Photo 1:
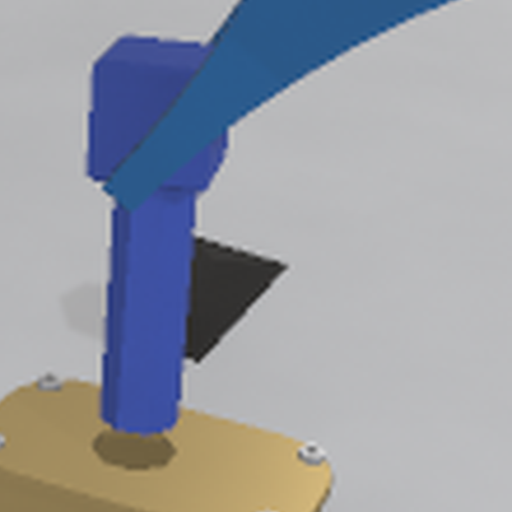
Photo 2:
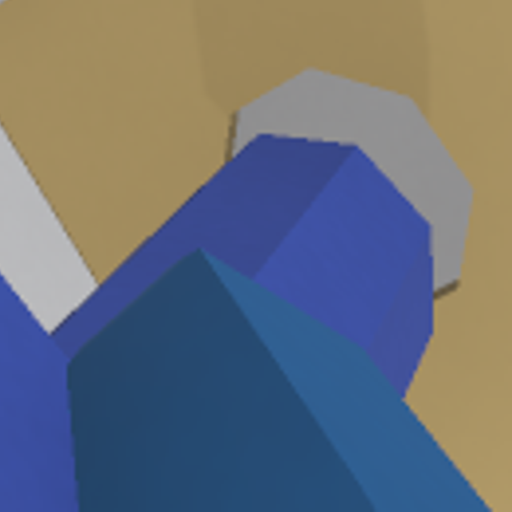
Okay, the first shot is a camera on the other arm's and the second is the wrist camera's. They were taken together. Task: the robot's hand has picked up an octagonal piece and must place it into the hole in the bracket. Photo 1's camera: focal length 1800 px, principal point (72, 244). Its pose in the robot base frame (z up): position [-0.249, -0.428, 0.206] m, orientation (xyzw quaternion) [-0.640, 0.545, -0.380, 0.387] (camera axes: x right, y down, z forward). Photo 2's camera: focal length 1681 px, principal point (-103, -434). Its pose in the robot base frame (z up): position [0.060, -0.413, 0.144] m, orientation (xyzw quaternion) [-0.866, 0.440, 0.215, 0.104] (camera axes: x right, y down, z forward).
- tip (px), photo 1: (139, 417)
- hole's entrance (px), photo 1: (133, 448)
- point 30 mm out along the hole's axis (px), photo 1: (148, 290)
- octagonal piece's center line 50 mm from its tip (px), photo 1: (160, 132)
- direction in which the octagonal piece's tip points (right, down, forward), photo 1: [-0.05, 0.94, 0.34]
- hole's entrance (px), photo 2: (340, 198)
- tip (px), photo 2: (309, 260)
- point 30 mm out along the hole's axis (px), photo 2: (172, 449)
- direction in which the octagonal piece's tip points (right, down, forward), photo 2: [0.44, 0.06, 0.90]
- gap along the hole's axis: 6.7 mm
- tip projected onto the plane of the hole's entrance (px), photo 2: (338, 216)
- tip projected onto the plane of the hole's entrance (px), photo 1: (136, 451)
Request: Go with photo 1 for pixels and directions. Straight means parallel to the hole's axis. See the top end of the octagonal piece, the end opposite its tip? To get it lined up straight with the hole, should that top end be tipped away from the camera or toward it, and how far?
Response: Toward the camera, 4 degrees.
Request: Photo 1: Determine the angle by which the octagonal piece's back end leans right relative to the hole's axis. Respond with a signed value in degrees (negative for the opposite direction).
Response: -1
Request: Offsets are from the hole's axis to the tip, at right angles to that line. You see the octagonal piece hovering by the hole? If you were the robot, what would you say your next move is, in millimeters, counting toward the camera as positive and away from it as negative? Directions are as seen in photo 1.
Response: -0.9 mm
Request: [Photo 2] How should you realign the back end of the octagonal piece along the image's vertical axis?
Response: Tilt it down
